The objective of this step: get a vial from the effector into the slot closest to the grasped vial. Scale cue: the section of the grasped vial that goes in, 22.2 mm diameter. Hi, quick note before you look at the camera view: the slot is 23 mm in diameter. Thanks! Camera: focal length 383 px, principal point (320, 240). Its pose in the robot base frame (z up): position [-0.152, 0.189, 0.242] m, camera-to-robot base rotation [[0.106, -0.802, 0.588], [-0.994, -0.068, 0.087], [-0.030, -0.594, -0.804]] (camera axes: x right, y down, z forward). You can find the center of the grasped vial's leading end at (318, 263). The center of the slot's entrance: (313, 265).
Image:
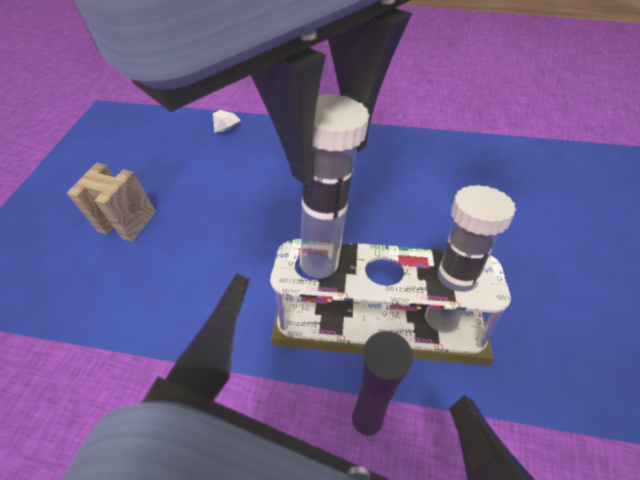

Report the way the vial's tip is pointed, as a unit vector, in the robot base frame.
[-0.09, 0.08, -0.99]

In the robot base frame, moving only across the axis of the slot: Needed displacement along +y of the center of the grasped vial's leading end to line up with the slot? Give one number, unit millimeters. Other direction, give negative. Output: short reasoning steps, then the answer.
Move right ≈ -3.1 mm, along [0.14, -0.99, -0.02]
Move to the far side ≈ 2.7 mm, along [0.98, 0.14, -0.16]
y: -3.1 × -0.99 + 2.7 × 0.14 = 3.4 mm
Answer: 3.4

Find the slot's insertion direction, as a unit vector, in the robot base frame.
[-0.16, 0.00, -0.99]

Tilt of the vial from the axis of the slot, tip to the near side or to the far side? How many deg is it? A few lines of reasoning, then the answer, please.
If it were straight, the vial would be seen about 42° from end-on
It's seen about 38° from end-on
Its back end leans 42 - 38 = 4° to the near side, so its tip points to the far side
Answer: 4° to the far side

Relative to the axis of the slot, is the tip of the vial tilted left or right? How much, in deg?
4° left

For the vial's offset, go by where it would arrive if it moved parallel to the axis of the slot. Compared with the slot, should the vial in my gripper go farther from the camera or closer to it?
It should go farther from the camera.
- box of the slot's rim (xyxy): [294, 251, 332, 280]
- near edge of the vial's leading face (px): (319, 277)
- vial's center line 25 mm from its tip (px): (321, 234)
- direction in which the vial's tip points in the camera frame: [-0.06, 0.66, 0.75]
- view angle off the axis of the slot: 42°
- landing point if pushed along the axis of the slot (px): (318, 268)
